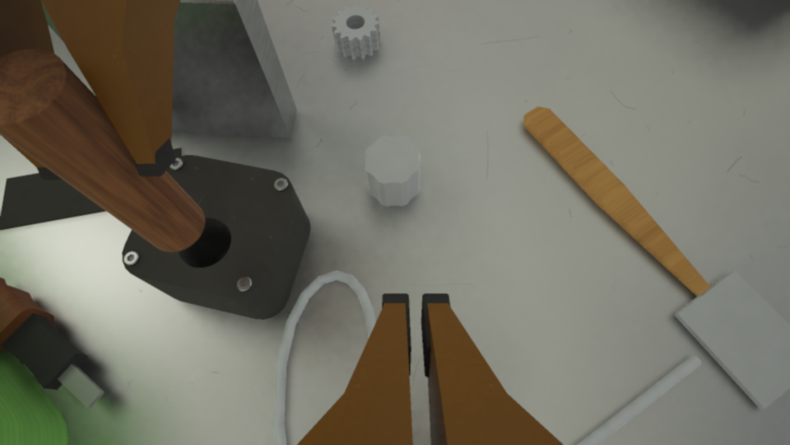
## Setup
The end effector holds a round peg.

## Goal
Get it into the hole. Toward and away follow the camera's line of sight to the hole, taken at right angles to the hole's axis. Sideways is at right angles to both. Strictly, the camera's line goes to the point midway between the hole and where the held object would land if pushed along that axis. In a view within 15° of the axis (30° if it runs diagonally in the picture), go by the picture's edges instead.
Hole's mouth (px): (204, 242)
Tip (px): (176, 225)
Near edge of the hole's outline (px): (222, 258)
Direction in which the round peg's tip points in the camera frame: [0.04, 0.40, 0.92]
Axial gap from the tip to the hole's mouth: 20.5 mm
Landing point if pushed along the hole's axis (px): (203, 249)

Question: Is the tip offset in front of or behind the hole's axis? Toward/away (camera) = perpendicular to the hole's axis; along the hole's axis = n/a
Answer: In front

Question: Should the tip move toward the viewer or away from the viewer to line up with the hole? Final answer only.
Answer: Away

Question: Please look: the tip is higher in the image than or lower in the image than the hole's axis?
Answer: Lower

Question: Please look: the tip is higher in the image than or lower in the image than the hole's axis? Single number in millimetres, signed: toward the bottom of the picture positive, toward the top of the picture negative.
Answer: 1.8
